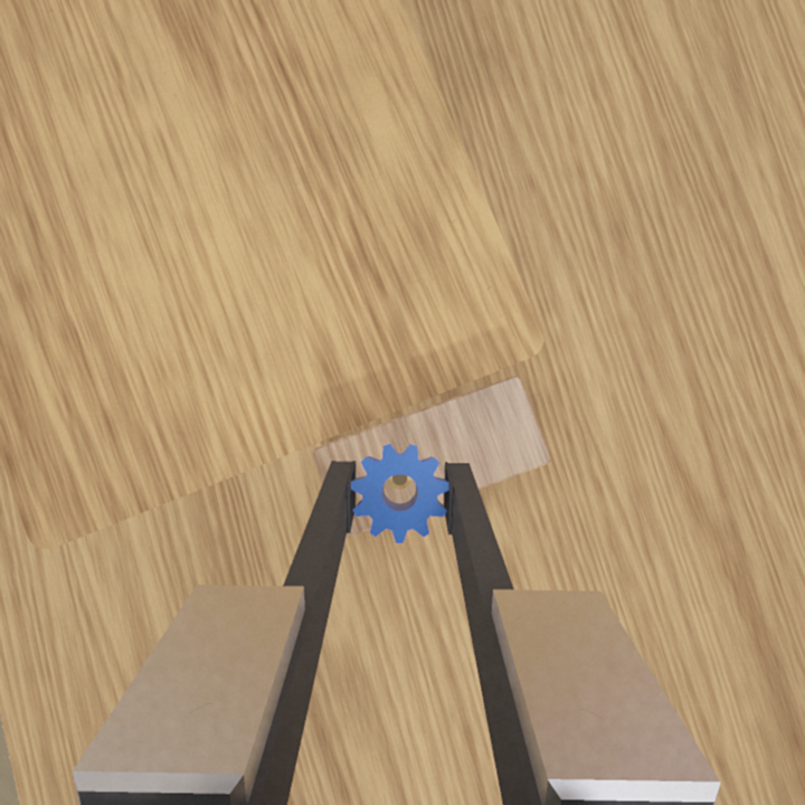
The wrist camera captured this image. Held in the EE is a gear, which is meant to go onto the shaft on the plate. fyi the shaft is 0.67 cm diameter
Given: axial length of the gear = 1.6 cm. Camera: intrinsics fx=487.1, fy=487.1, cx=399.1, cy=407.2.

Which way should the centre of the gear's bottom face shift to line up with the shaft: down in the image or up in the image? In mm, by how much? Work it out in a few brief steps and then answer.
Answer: Leading end at (400, 487), shaft at (399, 477)
Gap along the axis ≈ 4.8 mm
Pushed straight on, it lands at (400, 485)
Its miss has a component of 7.9 px down in the image
Scale that way ≈ 3.53 px/mm
Offset = 7.9 / 3.53 = 2.2 mm
=> up, 2.2 mm
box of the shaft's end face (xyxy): [392, 470, 407, 485]
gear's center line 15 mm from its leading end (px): (399, 492)
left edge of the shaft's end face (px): (392, 477)
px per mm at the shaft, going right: 3.5
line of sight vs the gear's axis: 5°
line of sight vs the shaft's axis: 4°
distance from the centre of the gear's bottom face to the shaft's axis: 2.2 mm
